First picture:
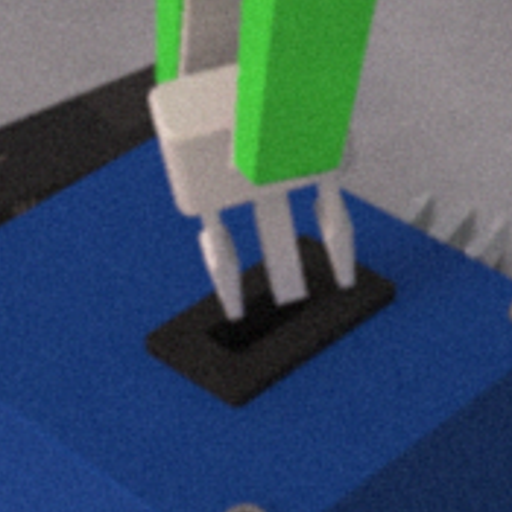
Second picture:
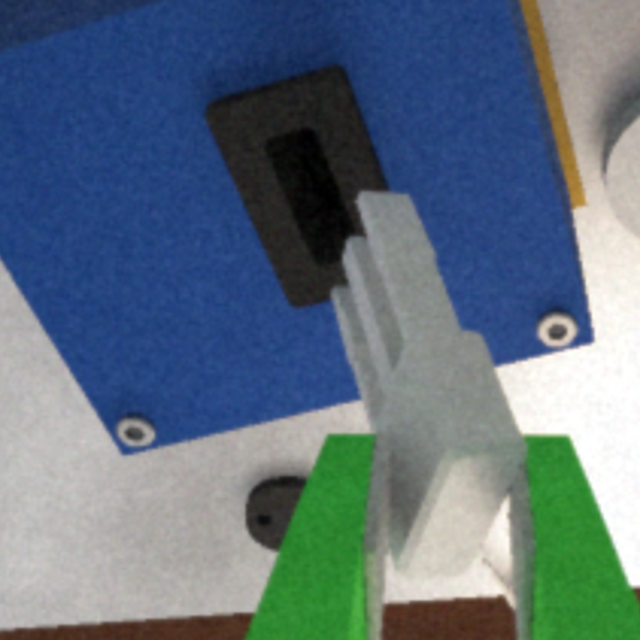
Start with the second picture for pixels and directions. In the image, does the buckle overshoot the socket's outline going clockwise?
Yes.
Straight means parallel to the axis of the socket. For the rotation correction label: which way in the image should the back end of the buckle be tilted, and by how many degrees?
Left, 17°
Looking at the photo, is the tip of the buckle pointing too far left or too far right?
It's pointing too far left.
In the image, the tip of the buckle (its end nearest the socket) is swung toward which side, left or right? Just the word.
left
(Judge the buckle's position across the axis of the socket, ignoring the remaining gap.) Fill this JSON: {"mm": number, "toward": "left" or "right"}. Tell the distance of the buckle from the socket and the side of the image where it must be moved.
{"mm": 9, "toward": "left"}
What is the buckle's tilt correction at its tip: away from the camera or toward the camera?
The tip needs 9° away from the camera.
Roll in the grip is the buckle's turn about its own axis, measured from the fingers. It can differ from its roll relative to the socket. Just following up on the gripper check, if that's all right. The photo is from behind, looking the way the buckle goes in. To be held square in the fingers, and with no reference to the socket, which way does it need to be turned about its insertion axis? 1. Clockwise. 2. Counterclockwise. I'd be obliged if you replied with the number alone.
2
